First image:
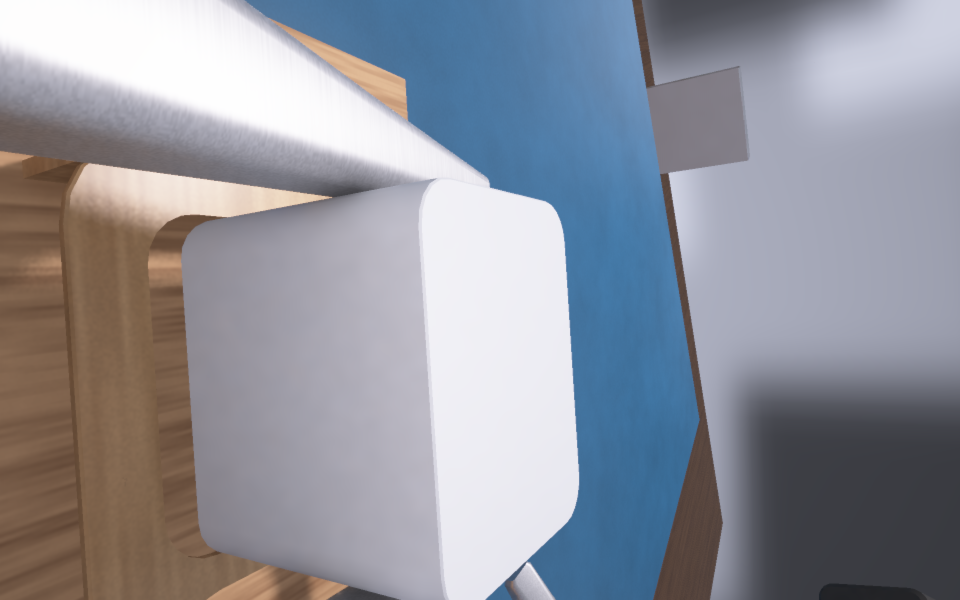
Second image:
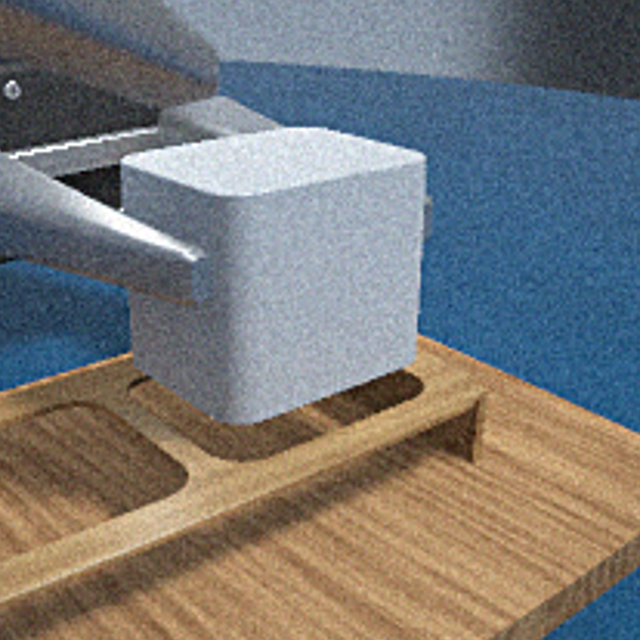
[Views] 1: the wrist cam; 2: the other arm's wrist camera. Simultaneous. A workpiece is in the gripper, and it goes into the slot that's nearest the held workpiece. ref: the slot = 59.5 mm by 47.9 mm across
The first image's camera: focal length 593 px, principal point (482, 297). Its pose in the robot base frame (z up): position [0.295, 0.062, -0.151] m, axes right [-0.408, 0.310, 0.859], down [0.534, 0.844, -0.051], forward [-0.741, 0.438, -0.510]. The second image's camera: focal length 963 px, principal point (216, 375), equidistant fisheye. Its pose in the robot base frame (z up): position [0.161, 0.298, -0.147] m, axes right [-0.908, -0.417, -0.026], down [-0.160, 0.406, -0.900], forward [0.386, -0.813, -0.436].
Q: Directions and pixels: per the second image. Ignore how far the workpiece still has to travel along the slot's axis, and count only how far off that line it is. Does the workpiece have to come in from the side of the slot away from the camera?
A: Yes
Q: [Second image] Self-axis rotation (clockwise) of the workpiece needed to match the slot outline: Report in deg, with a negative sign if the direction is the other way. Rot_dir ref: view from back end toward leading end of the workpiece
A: 0
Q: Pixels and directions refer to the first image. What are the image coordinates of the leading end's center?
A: (296, 372)
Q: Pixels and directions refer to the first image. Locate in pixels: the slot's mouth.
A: (276, 372)
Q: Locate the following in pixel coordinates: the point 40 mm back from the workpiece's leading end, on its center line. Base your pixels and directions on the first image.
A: (476, 375)
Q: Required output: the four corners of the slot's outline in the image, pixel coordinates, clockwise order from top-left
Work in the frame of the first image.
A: (144, 209), (351, 228), (368, 485), (168, 577)
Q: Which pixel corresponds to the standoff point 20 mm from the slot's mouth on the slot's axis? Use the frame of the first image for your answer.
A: (352, 373)
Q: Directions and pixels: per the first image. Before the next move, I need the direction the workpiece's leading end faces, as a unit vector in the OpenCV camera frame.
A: [-0.86, 0.05, 0.51]
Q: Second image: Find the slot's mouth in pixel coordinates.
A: (276, 386)
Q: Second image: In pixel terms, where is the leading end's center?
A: (274, 359)
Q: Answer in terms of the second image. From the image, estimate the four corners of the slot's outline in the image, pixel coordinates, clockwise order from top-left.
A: (112, 385), (308, 323), (440, 387), (232, 471)
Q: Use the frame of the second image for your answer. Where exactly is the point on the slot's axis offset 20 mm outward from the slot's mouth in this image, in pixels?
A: (276, 305)
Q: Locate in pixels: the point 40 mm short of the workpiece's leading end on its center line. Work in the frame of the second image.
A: (274, 187)
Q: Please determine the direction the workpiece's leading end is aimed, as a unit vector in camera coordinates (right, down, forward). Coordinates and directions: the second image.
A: [0.03, 0.90, 0.44]
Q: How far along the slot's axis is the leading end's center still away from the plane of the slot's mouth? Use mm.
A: 6.6 mm
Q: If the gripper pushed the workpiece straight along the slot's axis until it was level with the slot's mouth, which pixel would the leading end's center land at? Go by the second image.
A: (274, 385)
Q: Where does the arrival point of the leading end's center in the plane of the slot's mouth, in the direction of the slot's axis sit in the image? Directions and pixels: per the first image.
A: (272, 371)
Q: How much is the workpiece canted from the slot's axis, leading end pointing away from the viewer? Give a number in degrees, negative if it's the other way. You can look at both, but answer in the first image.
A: 0
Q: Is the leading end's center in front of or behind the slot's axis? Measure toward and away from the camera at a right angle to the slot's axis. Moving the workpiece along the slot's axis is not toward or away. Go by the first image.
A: In front
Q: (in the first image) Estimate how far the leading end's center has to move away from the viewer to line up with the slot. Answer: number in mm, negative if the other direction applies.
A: 0.9
